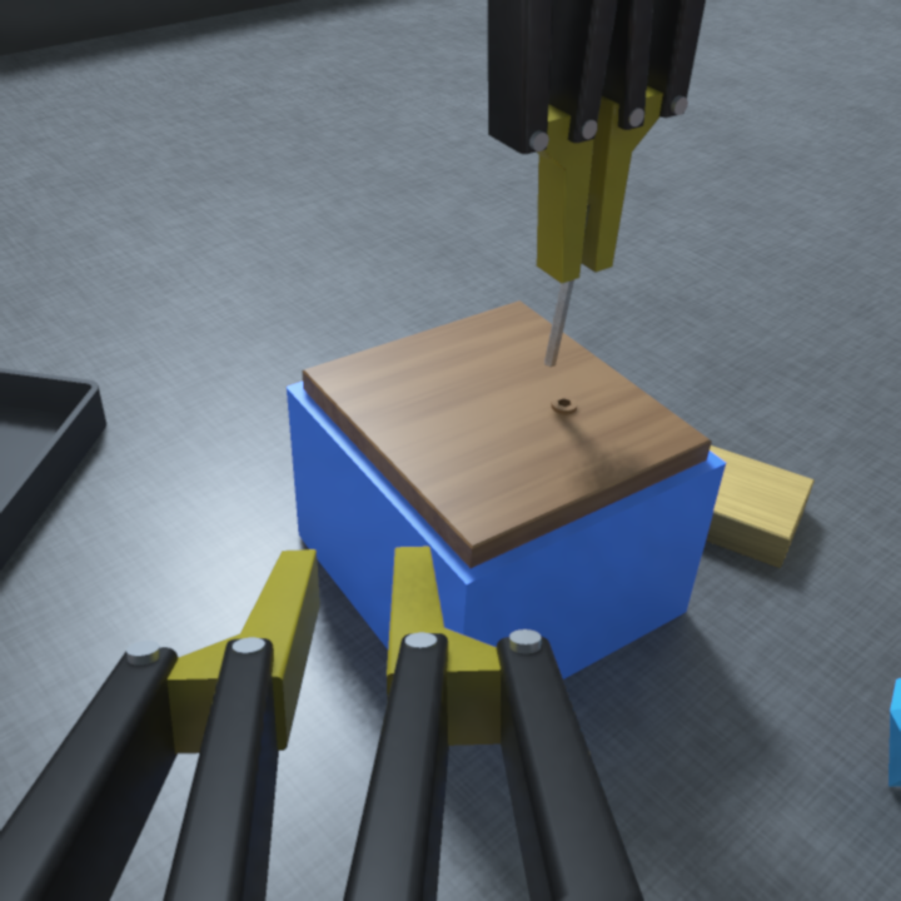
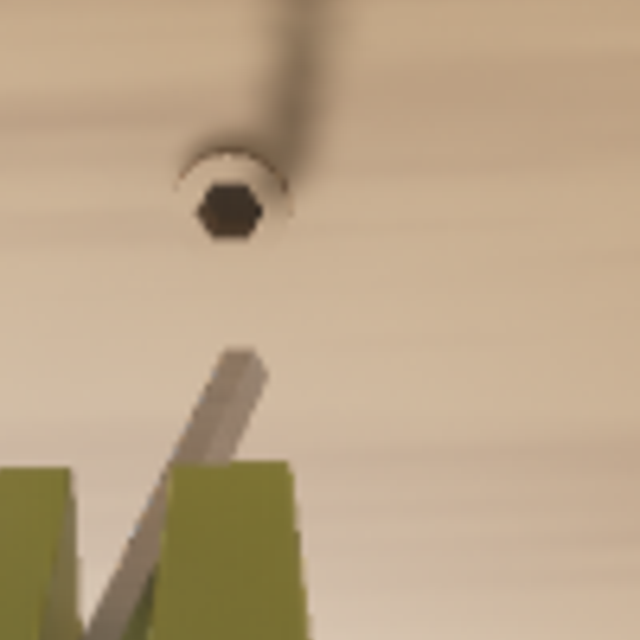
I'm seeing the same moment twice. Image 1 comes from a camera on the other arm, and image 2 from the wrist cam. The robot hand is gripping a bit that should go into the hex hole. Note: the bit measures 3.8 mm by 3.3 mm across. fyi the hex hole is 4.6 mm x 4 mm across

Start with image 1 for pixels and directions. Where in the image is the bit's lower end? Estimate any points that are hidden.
[549, 364]
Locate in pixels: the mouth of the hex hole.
[564, 402]
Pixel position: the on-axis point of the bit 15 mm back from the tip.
[559, 320]
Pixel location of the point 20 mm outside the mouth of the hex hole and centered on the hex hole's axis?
[571, 347]
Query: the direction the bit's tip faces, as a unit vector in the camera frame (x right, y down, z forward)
[-0.12, 0.80, 0.59]
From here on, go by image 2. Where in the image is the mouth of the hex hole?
[229, 212]
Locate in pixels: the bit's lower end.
[240, 372]
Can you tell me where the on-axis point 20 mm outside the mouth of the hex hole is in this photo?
[209, 312]
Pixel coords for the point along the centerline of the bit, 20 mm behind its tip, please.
[186, 488]
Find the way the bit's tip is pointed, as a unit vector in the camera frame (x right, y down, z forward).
[0.10, -0.27, 0.96]
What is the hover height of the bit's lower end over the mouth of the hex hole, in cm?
1.0
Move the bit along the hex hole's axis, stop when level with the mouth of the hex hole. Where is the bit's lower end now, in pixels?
[249, 320]
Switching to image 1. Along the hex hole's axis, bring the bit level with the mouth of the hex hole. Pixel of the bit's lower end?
[546, 391]
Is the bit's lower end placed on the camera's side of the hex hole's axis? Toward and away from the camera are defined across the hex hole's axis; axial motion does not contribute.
no
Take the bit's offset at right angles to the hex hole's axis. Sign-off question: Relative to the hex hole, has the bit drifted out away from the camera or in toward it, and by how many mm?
Out away from the camera, 5 mm
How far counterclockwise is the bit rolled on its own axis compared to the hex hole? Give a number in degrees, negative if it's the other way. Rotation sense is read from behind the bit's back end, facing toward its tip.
-1
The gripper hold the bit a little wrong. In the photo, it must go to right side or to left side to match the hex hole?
Right side
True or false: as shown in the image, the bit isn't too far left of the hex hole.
False
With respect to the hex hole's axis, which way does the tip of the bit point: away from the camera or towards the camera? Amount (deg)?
3 degrees towards
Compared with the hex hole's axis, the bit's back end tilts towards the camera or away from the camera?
away
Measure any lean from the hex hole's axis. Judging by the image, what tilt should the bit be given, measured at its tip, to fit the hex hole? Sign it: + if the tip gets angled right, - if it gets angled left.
5°
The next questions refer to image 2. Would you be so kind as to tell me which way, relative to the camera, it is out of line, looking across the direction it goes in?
Away from the camera
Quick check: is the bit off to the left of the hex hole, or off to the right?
It's off to the right.
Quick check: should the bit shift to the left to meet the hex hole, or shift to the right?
It should shift to the left.
